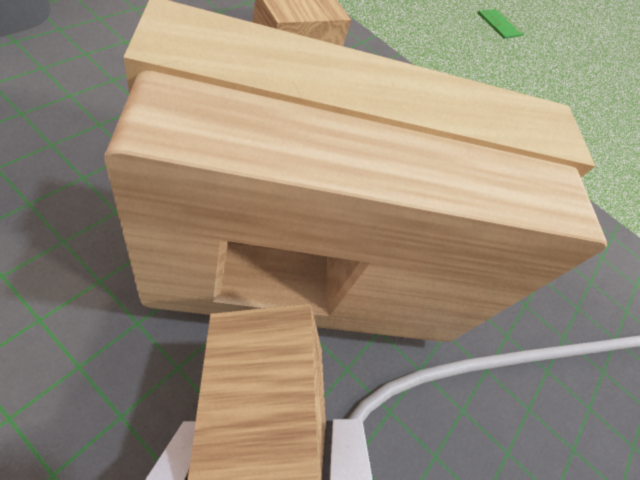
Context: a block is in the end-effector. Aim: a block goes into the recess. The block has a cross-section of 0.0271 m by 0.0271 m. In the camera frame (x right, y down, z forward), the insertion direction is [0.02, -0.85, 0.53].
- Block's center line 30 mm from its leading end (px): (267,443)
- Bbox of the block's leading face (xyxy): [210, 303, 321, 357]
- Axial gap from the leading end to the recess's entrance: 10 mm
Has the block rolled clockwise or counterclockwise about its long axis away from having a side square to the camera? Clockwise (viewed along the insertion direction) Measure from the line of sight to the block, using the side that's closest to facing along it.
Counterclockwise
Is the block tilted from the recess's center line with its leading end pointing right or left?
Left
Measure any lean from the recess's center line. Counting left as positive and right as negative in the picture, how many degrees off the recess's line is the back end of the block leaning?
-3°
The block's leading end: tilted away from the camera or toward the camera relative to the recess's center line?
Away
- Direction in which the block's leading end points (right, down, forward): [-0.05, -0.76, 0.65]
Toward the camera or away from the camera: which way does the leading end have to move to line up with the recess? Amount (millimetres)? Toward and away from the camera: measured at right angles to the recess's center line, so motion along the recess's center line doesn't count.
Toward, 13 mm
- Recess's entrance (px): (283,284)
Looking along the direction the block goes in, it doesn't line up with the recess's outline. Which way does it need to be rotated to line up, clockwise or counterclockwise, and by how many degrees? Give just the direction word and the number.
clockwise 21
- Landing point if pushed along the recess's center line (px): (273,302)
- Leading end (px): (270,332)
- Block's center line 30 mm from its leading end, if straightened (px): (260,447)
